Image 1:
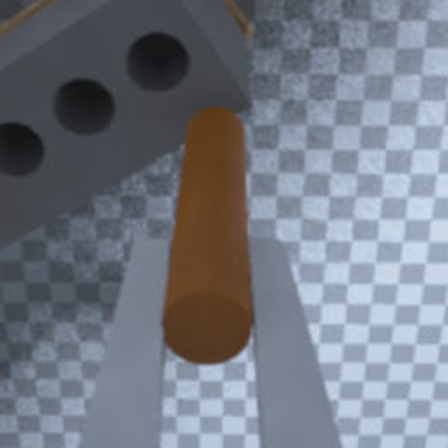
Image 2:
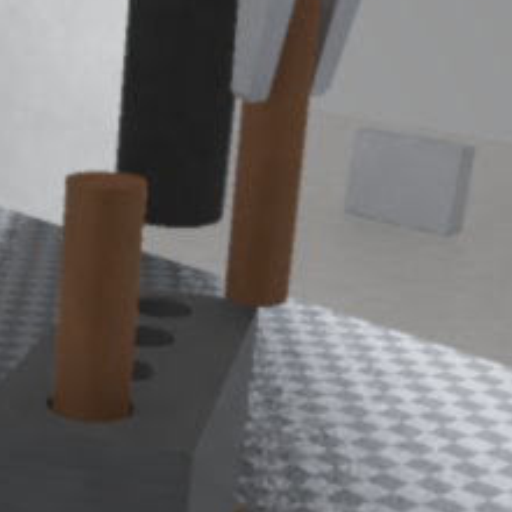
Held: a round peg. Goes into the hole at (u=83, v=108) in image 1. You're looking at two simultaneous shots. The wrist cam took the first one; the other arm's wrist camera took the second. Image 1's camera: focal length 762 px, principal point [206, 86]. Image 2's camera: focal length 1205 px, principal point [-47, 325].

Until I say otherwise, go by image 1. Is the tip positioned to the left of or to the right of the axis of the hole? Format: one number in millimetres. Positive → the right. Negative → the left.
+33.9

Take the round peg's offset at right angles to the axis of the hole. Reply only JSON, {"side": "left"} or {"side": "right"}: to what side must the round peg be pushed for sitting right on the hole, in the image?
{"side": "left"}

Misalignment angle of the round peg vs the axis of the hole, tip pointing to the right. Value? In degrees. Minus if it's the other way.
+1
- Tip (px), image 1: [215, 133]
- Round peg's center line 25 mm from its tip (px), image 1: [213, 182]
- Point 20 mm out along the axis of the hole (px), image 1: [70, 142]
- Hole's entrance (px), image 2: [139, 334]
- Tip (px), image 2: [255, 297]
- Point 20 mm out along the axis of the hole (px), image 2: [147, 249]
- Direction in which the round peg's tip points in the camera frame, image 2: [-0.01, 0.94, 0.33]
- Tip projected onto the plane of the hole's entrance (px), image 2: [253, 315]
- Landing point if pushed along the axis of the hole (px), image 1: [215, 126]

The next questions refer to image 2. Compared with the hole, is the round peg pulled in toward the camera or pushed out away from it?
Pushed out
